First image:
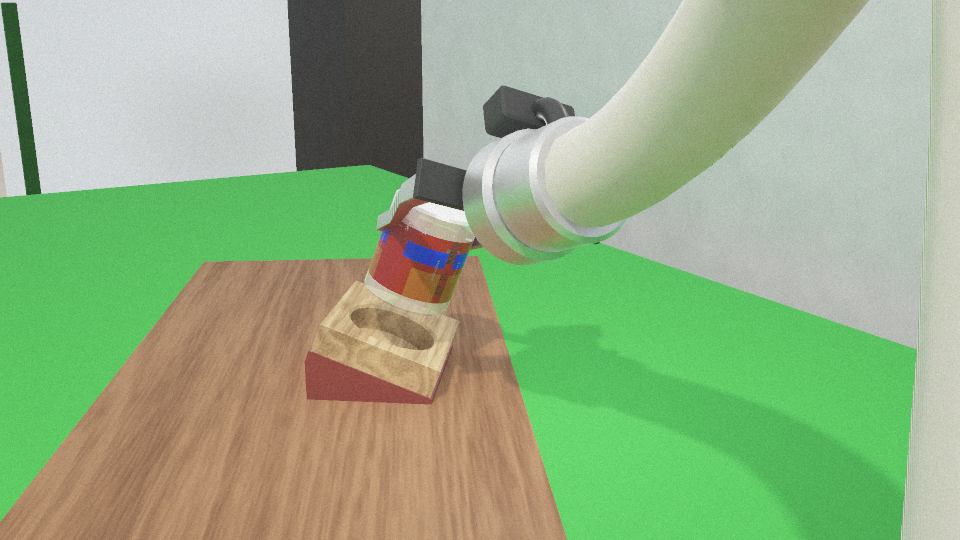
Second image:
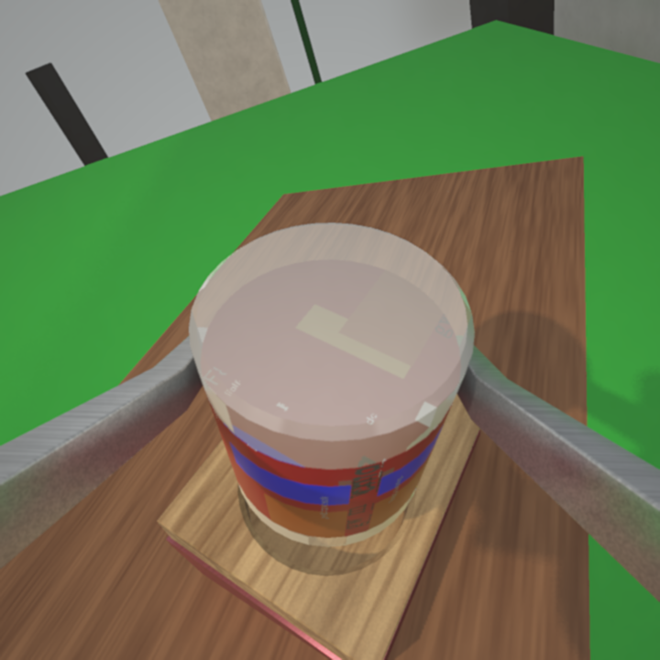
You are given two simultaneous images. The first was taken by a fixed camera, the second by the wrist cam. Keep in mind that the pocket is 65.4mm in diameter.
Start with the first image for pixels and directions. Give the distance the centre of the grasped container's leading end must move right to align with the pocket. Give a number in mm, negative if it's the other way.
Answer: 0
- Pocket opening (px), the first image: (393, 326)
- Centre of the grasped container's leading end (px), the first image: (405, 296)
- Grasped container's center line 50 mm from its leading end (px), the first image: (428, 234)
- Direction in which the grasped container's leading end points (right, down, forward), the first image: [-0.35, 0.89, 0.29]
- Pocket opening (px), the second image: (327, 477)
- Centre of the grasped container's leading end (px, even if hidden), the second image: (328, 449)
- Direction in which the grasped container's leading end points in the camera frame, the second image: [-0.02, 0.64, 0.77]
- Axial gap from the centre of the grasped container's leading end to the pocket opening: 26 mm
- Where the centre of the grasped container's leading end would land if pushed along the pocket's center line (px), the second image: (327, 478)
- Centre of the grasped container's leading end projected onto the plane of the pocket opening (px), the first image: (393, 326)
